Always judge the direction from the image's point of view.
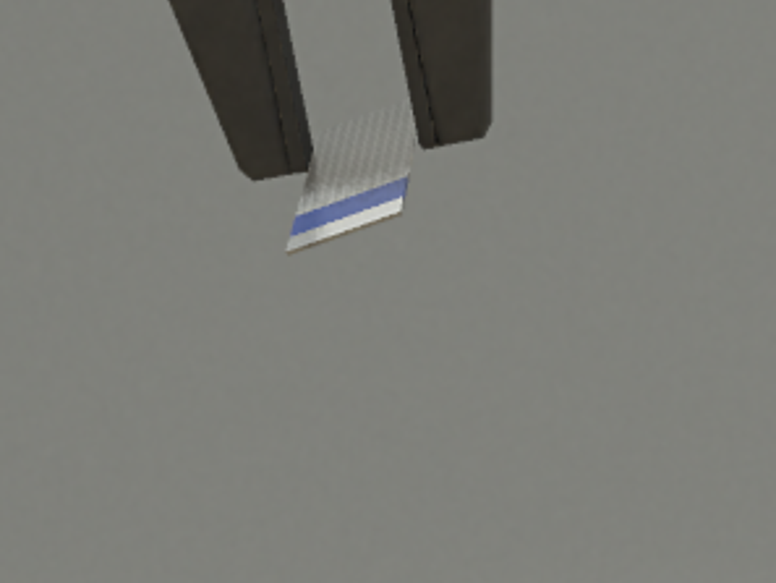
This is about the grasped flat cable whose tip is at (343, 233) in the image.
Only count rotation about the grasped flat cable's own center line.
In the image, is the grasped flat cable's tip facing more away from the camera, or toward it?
toward
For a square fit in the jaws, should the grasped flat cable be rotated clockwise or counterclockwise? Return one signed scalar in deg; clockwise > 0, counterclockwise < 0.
+9
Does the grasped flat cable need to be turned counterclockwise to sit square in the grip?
no
